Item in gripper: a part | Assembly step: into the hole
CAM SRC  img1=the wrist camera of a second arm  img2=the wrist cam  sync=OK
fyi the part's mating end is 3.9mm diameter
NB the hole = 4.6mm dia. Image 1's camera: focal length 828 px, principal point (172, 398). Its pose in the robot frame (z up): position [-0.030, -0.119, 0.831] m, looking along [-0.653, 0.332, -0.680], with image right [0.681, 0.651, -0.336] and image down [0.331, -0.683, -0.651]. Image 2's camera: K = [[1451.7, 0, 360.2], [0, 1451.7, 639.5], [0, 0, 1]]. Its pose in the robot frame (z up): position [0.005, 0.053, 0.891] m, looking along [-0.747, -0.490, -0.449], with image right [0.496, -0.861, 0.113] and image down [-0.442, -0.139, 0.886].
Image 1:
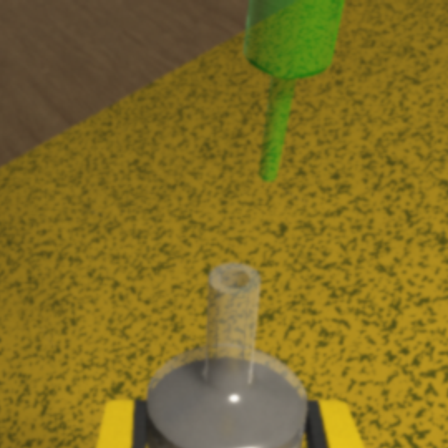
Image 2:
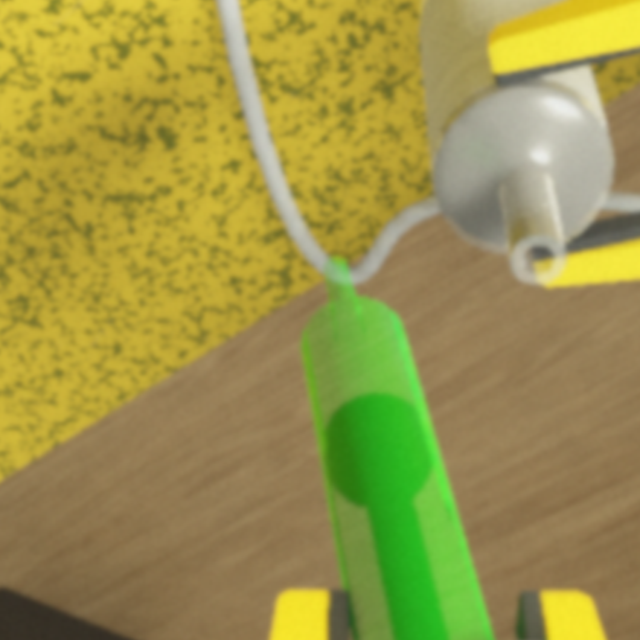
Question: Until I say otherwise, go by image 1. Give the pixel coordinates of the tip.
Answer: (267, 175)
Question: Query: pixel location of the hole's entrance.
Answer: (234, 278)
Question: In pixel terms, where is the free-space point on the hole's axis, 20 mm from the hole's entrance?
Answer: (242, 155)
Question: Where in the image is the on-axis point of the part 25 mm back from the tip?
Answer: (290, 36)
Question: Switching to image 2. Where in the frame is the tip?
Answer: (335, 267)
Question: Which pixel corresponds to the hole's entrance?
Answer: (538, 259)
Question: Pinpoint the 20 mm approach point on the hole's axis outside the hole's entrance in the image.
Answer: (552, 338)
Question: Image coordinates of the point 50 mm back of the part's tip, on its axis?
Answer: (380, 462)
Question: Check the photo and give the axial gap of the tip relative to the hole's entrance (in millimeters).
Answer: 1 mm
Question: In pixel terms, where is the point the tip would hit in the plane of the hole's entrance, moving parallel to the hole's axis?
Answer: (335, 262)
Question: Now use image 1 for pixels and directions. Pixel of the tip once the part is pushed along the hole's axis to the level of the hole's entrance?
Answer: (266, 181)
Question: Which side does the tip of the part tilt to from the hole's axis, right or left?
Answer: Left
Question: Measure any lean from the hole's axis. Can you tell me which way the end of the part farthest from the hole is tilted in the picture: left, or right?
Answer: Right
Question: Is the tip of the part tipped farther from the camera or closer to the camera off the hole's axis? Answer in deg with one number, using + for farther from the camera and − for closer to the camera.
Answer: 7
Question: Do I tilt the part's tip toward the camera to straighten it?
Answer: Yes.
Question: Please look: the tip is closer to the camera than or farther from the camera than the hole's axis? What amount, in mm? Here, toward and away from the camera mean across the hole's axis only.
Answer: Farther, 28 mm
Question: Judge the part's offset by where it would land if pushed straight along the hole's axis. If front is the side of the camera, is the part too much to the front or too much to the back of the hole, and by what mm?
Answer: Too much to the back, 28 mm.
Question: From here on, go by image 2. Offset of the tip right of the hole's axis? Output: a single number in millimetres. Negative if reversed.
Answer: -28
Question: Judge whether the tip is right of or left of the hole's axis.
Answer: Left
